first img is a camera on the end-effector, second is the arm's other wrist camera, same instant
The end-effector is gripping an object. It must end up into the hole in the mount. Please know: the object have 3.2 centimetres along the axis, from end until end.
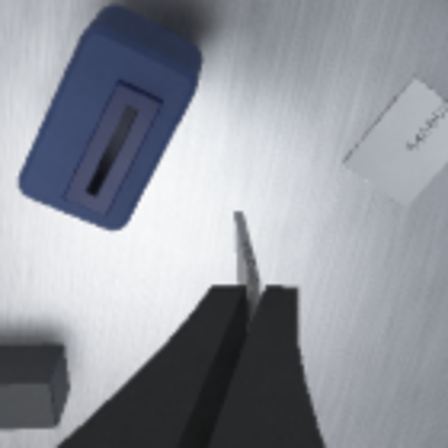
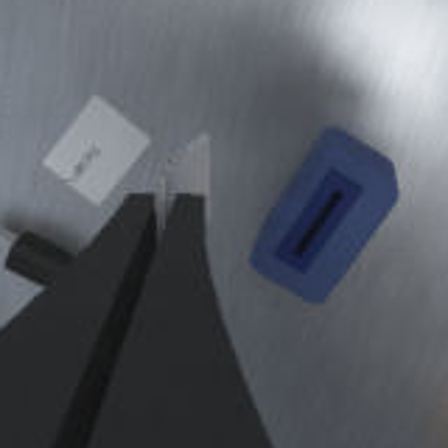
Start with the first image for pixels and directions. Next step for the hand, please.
Tilt the object's tail end 6° to the left and 2° away from the viewer, pivoting on its leading end. Roll it 29° clockwise, as seen from its tail end. Shift the object 0.0332 m to the left and 0.0115 m toward the viewer. Then slide it straight in.
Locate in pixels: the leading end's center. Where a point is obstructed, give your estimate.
(240, 258)
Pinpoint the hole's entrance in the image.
(111, 152)
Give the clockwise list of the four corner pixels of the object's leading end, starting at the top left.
(233, 211), (243, 210), (247, 302), (238, 302)
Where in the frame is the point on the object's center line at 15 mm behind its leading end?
(248, 290)
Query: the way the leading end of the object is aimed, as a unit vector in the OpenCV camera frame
[-0.26, -0.43, 0.86]
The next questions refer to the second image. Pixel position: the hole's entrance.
(317, 224)
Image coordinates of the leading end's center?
(206, 176)
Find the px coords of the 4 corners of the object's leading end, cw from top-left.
(202, 133), (210, 133), (210, 218), (202, 218)
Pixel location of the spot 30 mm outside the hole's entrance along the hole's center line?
(310, 271)
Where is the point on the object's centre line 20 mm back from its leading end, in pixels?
(179, 204)
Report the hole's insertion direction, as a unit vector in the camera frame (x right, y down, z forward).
[0.11, -0.27, 0.96]
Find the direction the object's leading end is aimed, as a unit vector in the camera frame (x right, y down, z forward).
[0.22, -0.28, 0.93]
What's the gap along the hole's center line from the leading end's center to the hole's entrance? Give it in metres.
0.0190 m
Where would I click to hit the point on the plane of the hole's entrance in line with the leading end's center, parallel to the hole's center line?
(220, 155)
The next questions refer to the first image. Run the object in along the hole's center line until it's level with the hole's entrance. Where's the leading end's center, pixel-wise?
(241, 221)
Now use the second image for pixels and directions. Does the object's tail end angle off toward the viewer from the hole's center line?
No
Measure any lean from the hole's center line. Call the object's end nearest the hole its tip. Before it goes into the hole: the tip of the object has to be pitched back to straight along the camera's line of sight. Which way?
Away from the lens
